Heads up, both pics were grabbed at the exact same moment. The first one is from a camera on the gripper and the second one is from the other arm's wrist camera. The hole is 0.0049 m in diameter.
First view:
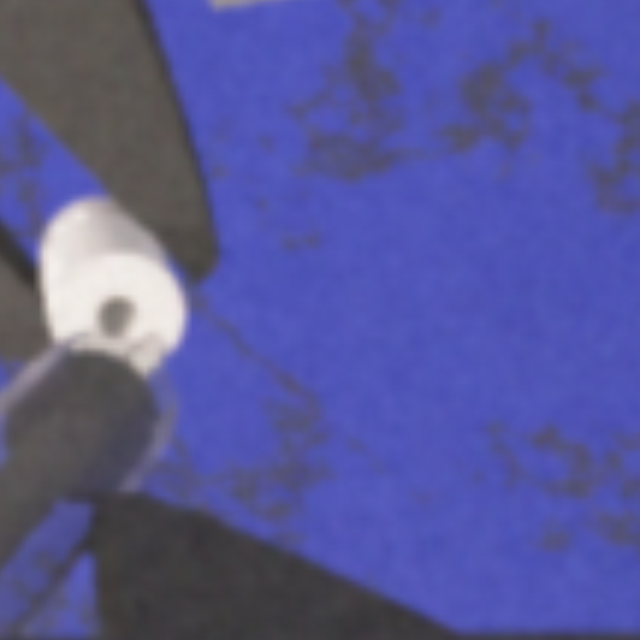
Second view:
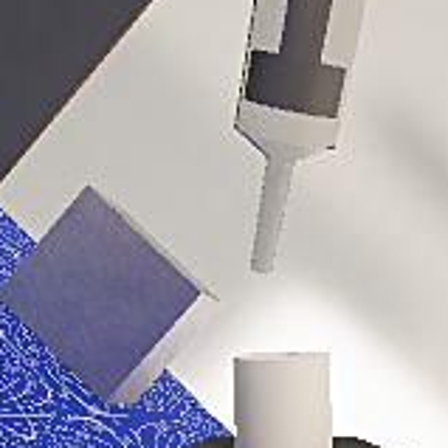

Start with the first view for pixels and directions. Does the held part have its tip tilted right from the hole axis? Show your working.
Tip at [154, 346]
30 mm back along its center line: [66, 443]
If it were straight, that would be at [196, 471]
The difference has a component of 115.8 px left
At about 11.93 px/mm, that's 115.8 / 11.93 = 9.7 mm
Its tail end leans asin(9.7 / 30) = 19° that way, so its tip points right
Answer: yes

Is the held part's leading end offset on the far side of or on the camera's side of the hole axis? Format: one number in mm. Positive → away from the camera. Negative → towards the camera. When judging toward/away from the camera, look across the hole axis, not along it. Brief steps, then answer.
The first view: tip at [154, 346], hole at [117, 317]
The second view: tip at [260, 270], hole at [281, 354]
Let g be the gap along the axis, d the offset away from the first view's camera, and s the offset to the right in the first view
s ≈ 2.8 mm
In the first view it looks 3.9 mm out along the axis: 0.34 g + 0.94 d - 0.02 s = 3.9
In the second view it looks 12.2 mm out along the axis: 1.0 g + 0.07 d + 0.04 s = 12.2
Solving: g = 12.1 mm, d = -0.2 mm
Answer: -0.2

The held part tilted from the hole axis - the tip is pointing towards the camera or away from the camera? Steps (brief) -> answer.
Tip at [154, 346]
30 mm back along its center line: [66, 443]
If it were straight, that would be at [196, 471]
The difference has a component of 54.5 px towards the camera
At about 10.79 px/mm, that's 54.5 / 10.79 = 5.1 mm
Its tail end leans asin(5.1 / 30) = 10° that way, so its tip points away from the camera
Answer: away

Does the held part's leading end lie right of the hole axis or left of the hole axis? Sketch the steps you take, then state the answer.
Tip at [154, 346], hole at [117, 317]
Gap along the axis ≈ 12.2 mm
Pushed straight in, it lands at [141, 307]
Its miss has a component of 25.9 px right
Scale that way ≈ 9.31 px/mm
Offset = 25.9 / 9.31 = 2.8 mm
Answer: right

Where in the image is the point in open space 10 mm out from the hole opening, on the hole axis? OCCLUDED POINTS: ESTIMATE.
[126, 349]

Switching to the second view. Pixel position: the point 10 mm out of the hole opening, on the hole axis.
[279, 285]

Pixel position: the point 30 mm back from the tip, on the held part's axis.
[301, 45]

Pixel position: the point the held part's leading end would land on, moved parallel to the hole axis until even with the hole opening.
[263, 354]
